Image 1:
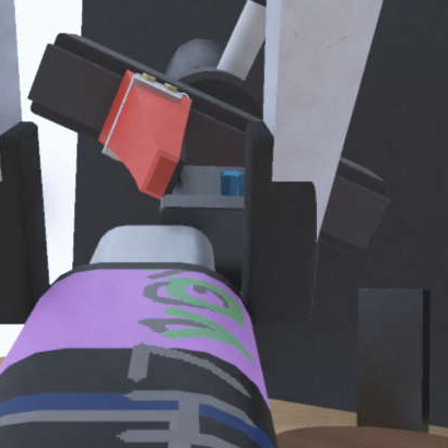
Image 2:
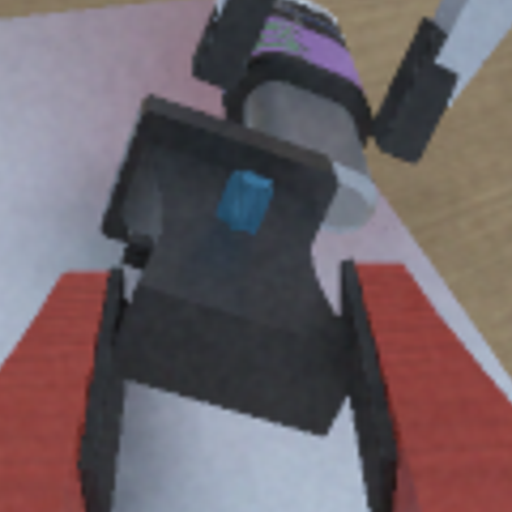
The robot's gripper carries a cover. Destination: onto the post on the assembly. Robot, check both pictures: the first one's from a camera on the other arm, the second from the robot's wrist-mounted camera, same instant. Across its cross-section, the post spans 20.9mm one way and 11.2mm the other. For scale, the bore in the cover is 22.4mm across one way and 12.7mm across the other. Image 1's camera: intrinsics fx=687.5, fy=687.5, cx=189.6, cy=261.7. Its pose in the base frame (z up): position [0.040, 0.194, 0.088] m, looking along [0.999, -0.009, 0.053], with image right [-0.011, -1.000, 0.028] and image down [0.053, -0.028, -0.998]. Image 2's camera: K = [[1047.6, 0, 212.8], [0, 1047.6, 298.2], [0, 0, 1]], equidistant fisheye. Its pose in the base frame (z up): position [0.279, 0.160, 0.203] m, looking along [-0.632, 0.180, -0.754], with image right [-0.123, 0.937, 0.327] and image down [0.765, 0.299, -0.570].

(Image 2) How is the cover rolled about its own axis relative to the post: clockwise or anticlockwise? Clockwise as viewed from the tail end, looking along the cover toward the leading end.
Anticlockwise
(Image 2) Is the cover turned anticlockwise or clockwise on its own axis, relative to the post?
Anticlockwise
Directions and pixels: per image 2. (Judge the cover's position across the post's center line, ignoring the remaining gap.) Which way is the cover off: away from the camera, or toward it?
toward
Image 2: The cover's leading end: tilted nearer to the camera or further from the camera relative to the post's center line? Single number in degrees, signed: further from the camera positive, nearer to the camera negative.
3
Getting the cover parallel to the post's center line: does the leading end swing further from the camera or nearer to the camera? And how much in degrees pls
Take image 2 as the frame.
Nearer, 3 degrees
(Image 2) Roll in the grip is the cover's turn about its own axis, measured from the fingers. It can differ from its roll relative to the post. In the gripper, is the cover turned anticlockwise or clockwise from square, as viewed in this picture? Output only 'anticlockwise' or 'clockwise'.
clockwise
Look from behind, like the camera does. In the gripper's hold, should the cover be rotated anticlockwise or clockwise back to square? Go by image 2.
It should be rotated anticlockwise by 23 degrees.
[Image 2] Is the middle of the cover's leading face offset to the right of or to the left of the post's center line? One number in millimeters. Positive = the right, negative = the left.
-14.6
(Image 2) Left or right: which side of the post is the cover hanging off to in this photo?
left
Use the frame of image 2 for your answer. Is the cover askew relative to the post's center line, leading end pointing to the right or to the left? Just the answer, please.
Left
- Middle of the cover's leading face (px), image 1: [238, 260]
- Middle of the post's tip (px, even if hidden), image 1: [155, 252]
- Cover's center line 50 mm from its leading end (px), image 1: [223, 189]
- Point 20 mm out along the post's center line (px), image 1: [159, 225]
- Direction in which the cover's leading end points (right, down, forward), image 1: [0.01, 0.36, -0.93]
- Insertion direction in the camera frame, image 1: [0.00, 0.30, -0.95]
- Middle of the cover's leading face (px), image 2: [217, 184]
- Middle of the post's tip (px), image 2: [315, 196]
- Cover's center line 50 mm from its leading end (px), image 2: [234, 357]
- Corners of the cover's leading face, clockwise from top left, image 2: [144, 91], [334, 157], [284, 271], [101, 212]
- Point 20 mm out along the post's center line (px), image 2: [328, 259]
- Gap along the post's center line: 3.2 mm
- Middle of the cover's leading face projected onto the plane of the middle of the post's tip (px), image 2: [217, 175]
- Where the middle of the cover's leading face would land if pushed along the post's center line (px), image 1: [239, 265]
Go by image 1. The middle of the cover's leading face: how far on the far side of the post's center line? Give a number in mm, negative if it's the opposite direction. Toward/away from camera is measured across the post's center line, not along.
3.0
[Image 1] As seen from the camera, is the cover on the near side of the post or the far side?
far
